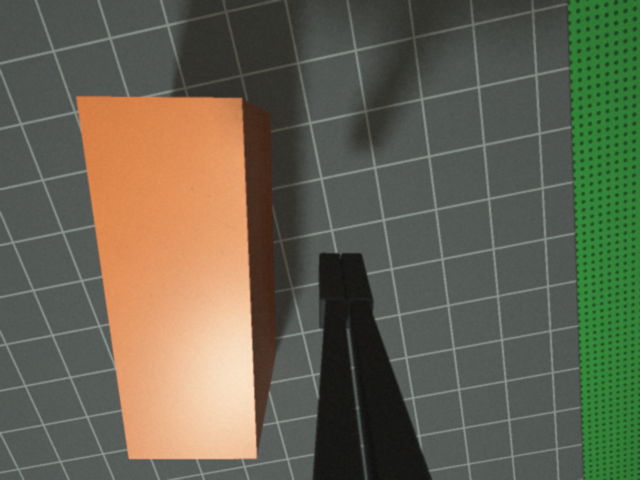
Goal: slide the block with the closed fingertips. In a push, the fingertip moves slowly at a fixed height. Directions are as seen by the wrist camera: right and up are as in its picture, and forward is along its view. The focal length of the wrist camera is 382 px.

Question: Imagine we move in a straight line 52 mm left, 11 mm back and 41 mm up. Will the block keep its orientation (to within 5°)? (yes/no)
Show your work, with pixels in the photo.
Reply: The push goes from (340, 265) to (202, 159).
In the photo, it goes mostly left.
The center of mass is at (207, 266). Projected to the push's height, it's at (186, 291).
The push's line passes above the center of mass.
Pushing left, above the center of mass, turns it counterclockwise.
Answer: no
